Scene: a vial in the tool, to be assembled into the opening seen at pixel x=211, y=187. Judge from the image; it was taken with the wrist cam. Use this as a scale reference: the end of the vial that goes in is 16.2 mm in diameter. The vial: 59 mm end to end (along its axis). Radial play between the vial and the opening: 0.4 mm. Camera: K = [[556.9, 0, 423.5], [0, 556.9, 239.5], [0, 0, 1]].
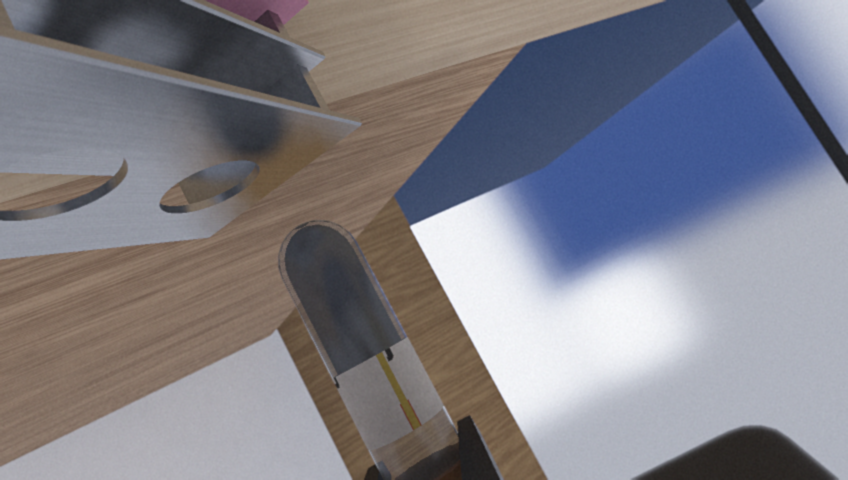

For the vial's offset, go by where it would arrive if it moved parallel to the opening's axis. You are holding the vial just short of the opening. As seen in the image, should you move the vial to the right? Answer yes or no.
No
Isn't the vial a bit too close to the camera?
No
